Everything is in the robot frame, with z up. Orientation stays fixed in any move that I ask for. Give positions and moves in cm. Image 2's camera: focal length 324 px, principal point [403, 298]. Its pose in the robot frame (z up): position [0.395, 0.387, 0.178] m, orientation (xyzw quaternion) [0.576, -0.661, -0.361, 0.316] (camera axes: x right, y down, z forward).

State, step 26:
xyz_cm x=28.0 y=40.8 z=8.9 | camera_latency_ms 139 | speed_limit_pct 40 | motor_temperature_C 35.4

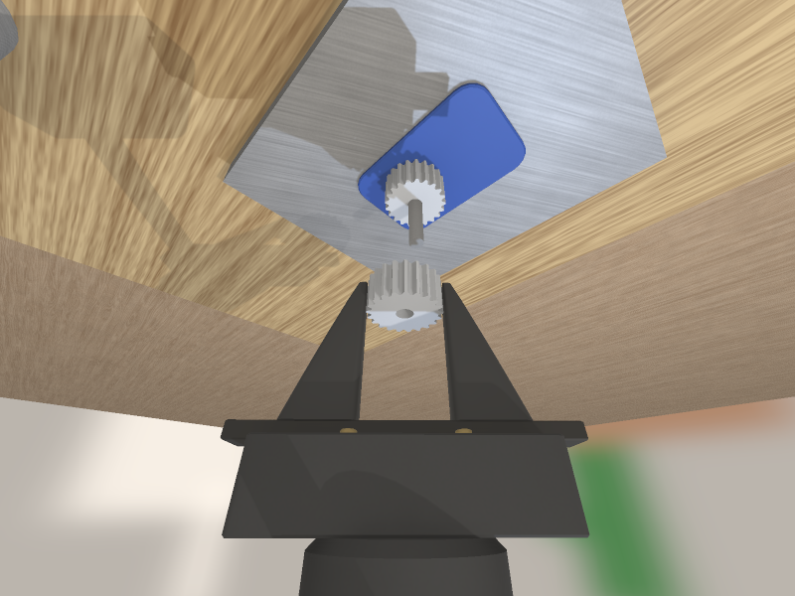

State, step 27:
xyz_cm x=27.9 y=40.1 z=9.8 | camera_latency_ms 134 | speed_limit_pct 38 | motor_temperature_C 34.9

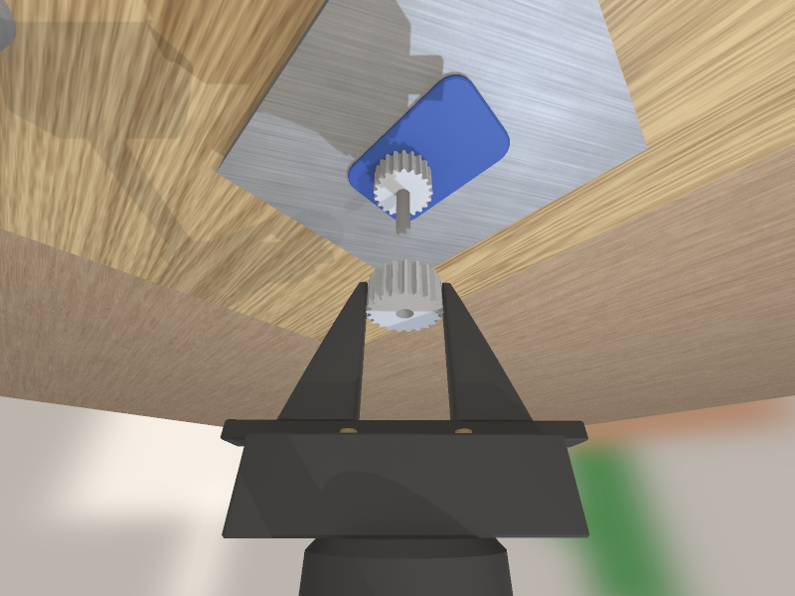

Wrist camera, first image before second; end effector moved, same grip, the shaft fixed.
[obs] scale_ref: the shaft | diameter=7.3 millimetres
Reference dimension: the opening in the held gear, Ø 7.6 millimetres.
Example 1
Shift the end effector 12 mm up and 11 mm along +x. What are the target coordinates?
x=29.0 y=40.1 z=11.0
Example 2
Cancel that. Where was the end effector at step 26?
x=28.0 y=40.8 z=8.9
